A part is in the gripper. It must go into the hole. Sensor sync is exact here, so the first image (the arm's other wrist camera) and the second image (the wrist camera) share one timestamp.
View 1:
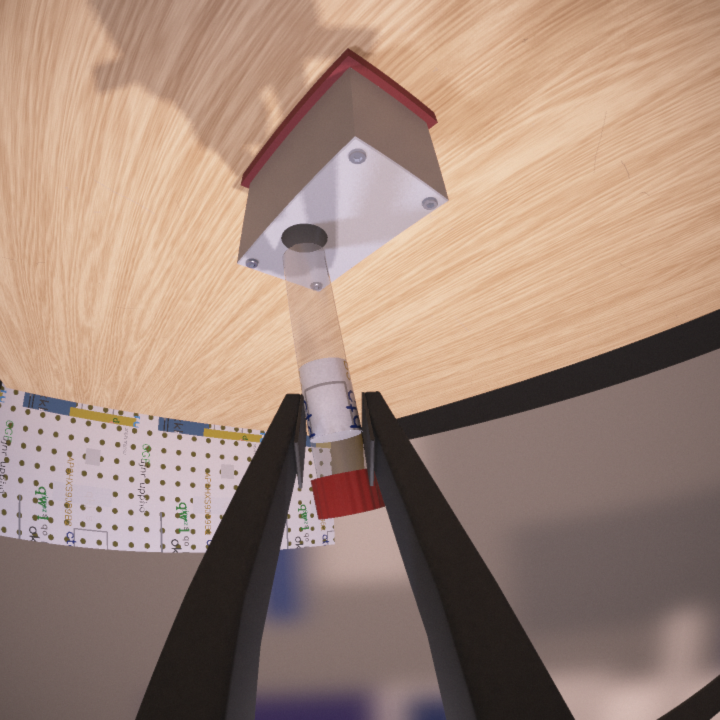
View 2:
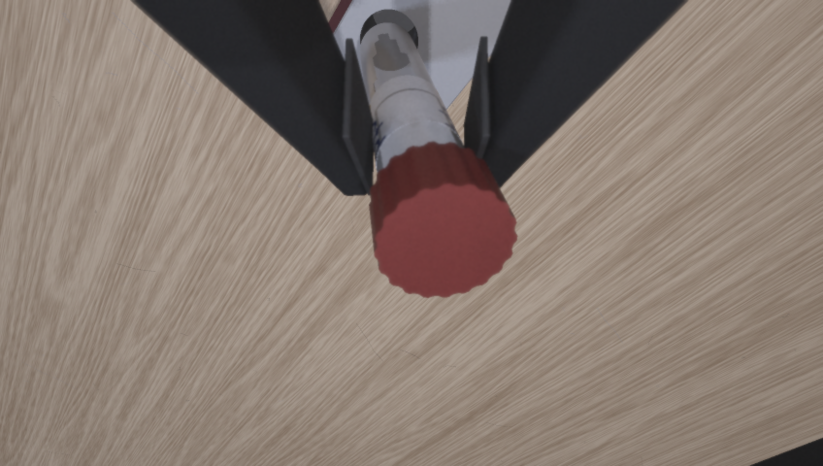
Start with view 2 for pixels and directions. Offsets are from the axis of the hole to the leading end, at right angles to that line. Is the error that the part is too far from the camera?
Yes

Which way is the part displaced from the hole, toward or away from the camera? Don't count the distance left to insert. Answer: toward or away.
away

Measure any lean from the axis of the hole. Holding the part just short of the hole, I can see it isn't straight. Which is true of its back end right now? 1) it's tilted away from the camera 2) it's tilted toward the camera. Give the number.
2

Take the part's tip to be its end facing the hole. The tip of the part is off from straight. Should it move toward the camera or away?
toward

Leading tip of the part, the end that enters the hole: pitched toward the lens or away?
Away

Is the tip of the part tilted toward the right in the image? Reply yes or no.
no

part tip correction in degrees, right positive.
8
